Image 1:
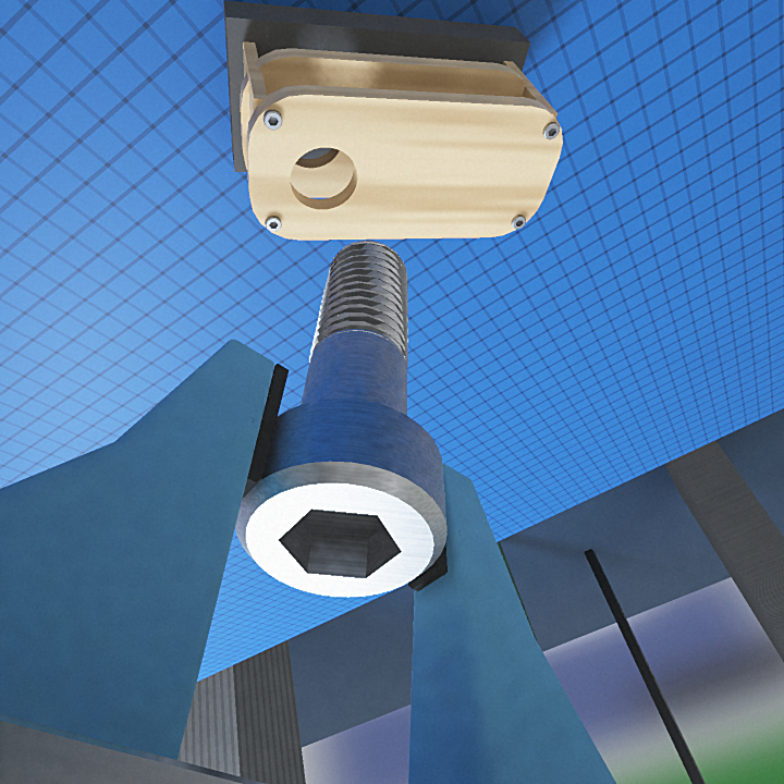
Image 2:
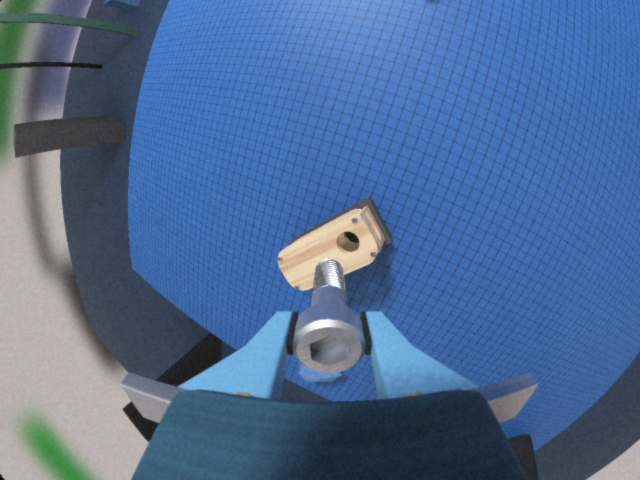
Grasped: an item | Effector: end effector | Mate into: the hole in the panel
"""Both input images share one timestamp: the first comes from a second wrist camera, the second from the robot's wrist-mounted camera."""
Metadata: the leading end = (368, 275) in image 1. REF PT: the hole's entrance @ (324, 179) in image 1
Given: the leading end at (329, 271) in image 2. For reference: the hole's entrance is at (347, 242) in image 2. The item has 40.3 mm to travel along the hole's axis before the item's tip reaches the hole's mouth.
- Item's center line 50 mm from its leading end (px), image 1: (349, 456)
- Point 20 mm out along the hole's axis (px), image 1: (338, 227)
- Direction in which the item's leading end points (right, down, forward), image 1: [0.02, -0.64, 0.77]
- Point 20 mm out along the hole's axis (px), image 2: (339, 252)
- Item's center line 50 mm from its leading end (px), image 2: (329, 326)
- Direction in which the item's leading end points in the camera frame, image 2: [0.00, -0.30, 0.95]
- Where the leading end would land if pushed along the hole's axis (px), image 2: (347, 247)
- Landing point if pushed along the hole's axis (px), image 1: (333, 169)

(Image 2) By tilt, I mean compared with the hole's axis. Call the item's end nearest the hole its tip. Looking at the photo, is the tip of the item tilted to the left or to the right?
To the left.

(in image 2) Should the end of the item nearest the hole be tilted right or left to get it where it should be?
right

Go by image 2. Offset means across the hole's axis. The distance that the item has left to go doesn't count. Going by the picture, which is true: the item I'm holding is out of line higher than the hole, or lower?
lower

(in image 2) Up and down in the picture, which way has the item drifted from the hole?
Down

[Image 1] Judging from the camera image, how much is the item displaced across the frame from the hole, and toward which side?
2.9 mm toward the right

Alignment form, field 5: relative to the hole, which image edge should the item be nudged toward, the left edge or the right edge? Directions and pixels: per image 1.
Left edge
